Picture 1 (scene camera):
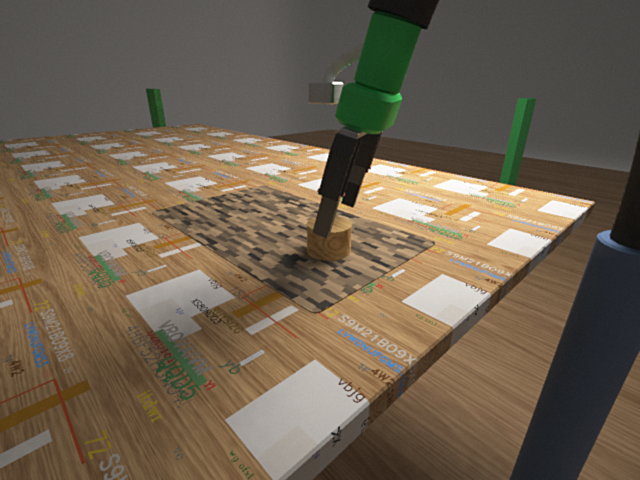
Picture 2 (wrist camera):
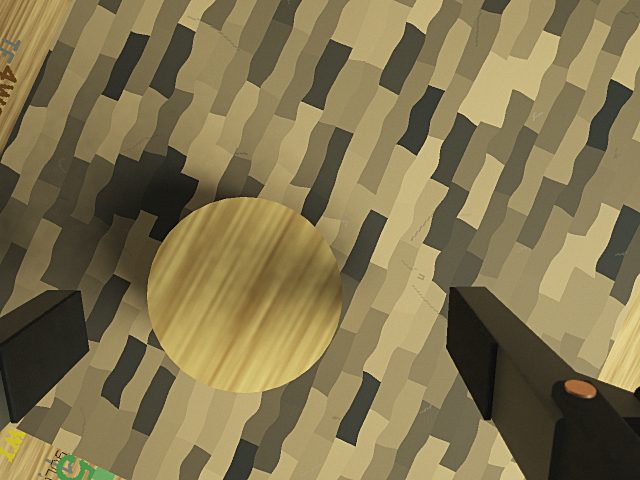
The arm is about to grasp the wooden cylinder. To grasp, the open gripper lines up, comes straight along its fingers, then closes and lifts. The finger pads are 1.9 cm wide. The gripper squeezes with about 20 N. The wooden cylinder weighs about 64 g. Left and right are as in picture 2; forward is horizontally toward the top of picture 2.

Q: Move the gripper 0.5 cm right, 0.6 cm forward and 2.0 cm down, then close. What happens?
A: It's held firmly, and lifts cleanly.

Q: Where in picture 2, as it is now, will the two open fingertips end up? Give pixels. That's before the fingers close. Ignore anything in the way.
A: (130, 292) and (446, 289)

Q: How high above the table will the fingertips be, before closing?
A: 2.6 cm

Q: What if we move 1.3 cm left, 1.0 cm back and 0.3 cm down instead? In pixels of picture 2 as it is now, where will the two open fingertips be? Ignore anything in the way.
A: (47, 352) and (402, 350)
